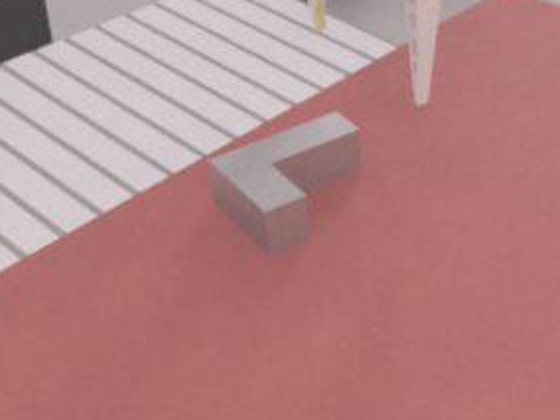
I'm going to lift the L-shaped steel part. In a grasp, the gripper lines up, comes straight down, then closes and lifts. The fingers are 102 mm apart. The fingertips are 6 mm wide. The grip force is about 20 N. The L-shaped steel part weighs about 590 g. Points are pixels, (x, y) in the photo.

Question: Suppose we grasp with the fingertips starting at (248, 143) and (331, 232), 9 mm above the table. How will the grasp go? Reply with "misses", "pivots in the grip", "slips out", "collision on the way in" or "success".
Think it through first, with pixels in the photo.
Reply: Way in: clear.
The fingers overlap it by 19 mm from their tips.
Width at the pads: 23 mm
Once gripped, the pads press on it head-on.
Weight: about 590 g
Center of mass: (281, 178), 9 mm horizontally from the middle of where it's gripped
The pads can hold that.
Answer: success
